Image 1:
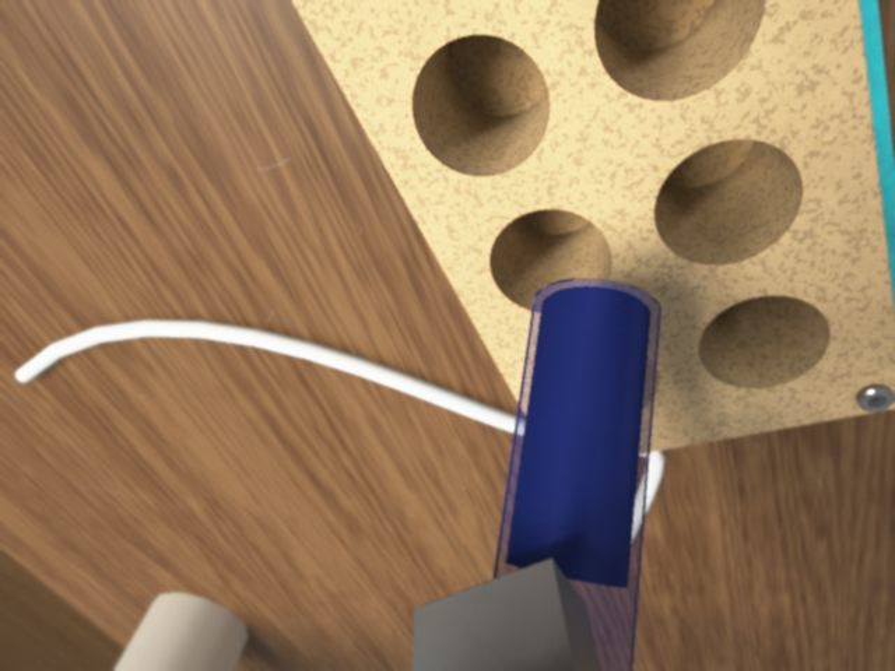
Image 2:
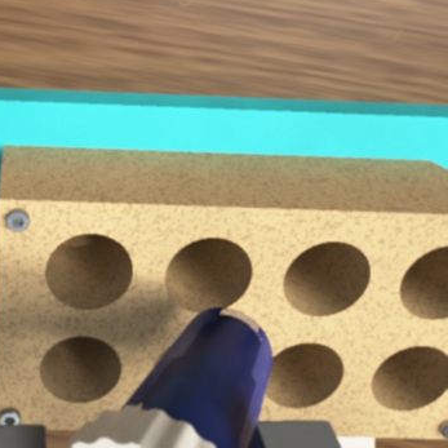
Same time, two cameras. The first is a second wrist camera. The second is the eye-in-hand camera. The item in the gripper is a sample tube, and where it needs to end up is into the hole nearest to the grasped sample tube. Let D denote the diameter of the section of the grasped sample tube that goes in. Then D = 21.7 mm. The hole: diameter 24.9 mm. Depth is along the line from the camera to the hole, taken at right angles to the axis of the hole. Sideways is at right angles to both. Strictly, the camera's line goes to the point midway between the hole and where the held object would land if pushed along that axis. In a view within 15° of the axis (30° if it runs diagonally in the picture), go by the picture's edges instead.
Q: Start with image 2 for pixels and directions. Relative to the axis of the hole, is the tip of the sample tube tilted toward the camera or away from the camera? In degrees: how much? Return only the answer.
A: 32 deg away
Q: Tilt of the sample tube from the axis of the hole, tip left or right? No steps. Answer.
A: Right
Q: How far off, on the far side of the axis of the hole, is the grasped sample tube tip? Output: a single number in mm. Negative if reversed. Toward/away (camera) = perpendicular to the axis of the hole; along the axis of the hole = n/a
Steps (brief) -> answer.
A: Image 2: tip at (227, 348), hole at (208, 276)
Image 1: tip at (596, 300), hole at (549, 264)
Let g be the gap along the axis, d the offset away from image 2's camera, and s the offset to the right in image 2
s ≈ -4.8 mm
In image 2 it looks 17.7 mm out along the axis: 0.6 g + 0.8 d + 0.02 s = 17.7
In image 1 it looks 5.8 mm out along the axis: 0.51 g - 0.72 d - 0.46 s = 5.8
Solving: g = 18.7 mm, d = 8.2 mm
Answer: 8.2
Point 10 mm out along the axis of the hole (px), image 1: (547, 291)
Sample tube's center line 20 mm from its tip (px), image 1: (583, 413)
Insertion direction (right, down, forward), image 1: [0.18, -0.61, 0.77]
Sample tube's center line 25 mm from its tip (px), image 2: (209, 384)
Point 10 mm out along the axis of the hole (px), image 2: (220, 297)
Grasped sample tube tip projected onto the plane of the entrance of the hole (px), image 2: (204, 305)
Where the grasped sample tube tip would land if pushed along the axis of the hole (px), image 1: (594, 248)
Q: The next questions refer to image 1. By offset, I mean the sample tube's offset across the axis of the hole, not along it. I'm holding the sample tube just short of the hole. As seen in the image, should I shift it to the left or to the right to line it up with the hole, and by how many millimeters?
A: To the left, 8.8 mm
